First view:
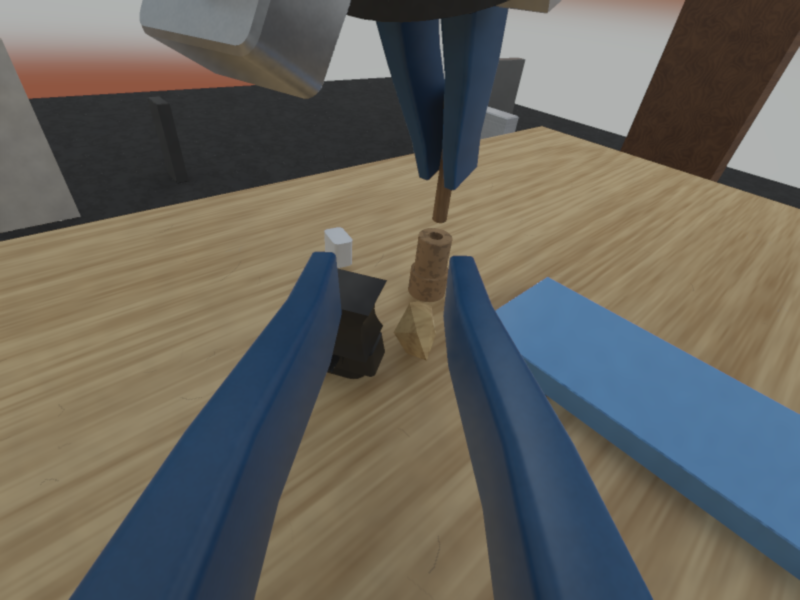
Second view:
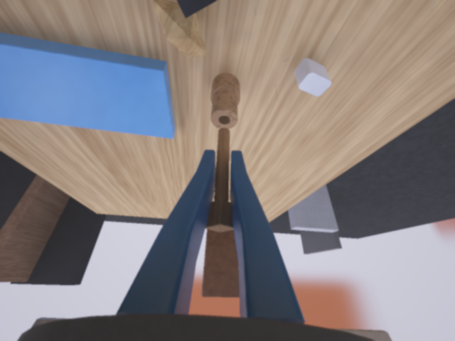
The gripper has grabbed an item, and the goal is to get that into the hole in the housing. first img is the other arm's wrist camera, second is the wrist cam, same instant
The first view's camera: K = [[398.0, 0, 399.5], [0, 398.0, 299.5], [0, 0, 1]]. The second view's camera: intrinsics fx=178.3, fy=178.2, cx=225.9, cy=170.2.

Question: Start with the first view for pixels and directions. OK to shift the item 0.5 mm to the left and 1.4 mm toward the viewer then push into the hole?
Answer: Yes. It's already straight, so go ahead.
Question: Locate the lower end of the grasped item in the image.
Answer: (439, 220)
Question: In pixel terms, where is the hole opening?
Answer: (435, 235)
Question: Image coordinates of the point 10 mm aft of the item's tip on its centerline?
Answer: (441, 204)
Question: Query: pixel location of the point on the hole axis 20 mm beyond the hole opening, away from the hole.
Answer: (440, 204)
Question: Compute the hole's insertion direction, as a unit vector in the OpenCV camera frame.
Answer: [-0.09, 0.78, 0.62]
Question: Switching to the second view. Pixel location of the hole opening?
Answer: (224, 120)
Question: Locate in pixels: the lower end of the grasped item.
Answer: (224, 131)
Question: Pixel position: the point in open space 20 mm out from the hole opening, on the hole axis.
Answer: (223, 140)
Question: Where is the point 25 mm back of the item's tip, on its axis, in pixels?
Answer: (222, 159)
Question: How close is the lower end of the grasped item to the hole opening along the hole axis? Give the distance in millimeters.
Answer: 9.7 mm
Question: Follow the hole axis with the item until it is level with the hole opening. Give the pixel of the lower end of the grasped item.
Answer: (224, 121)
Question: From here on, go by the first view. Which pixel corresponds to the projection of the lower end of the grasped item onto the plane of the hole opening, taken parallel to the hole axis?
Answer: (436, 234)
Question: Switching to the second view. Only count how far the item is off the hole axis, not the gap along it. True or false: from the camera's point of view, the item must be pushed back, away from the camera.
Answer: False
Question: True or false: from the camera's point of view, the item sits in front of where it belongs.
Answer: False
